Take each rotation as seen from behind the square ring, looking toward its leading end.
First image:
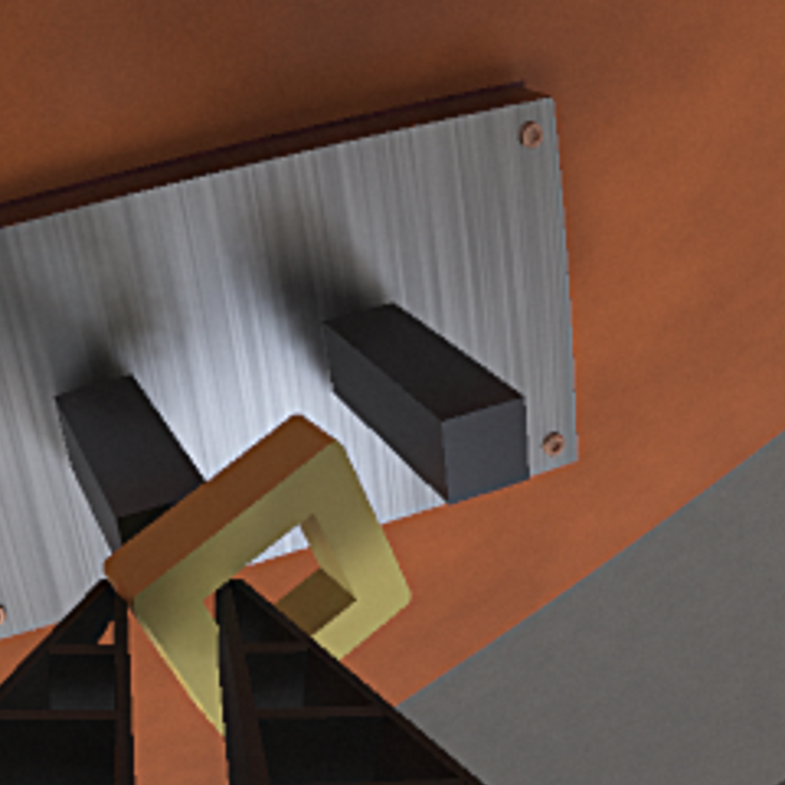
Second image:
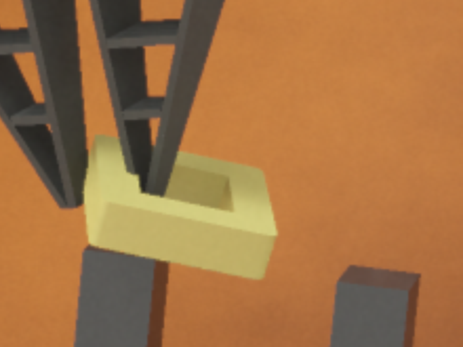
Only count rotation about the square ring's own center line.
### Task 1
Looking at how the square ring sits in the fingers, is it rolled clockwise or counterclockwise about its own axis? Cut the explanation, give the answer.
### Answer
Counterclockwise
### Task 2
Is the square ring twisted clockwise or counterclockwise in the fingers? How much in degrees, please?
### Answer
Counterclockwise, 29°
